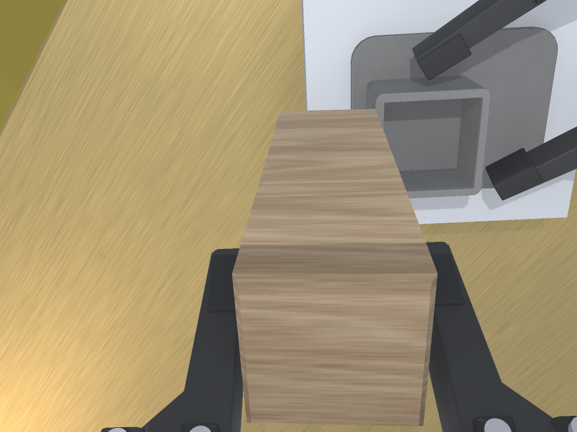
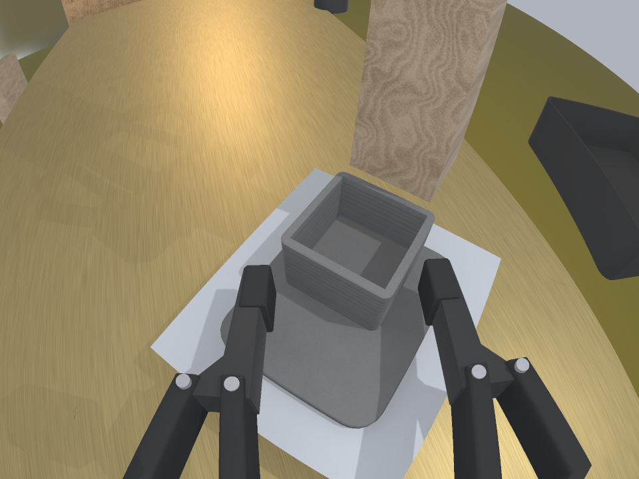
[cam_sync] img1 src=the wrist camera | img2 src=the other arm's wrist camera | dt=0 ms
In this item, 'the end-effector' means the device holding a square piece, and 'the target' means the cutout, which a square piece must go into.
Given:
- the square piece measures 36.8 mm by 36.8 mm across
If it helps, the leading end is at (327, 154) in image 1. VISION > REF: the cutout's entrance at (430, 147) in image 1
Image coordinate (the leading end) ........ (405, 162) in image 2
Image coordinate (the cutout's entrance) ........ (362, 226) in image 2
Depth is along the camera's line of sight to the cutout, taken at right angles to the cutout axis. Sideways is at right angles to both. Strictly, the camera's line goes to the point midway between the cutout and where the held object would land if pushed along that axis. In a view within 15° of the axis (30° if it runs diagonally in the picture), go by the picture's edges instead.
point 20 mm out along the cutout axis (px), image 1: (443, 163)
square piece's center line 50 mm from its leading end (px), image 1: (329, 204)
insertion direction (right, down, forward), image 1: [0.01, -0.42, 0.91]
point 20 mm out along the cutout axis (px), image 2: (369, 188)
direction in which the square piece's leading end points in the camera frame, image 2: [-0.05, 0.63, 0.78]
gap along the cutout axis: 1.1 mm
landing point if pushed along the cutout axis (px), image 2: (405, 164)
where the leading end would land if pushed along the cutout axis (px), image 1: (327, 153)
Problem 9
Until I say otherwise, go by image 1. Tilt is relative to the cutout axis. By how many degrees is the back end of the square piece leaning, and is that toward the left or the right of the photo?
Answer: 2.9°, toward the left.
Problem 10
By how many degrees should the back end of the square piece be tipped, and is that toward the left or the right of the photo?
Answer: 2.9°, toward the right.
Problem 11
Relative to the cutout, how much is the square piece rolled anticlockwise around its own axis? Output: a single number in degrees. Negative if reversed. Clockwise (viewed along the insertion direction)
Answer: -0.8
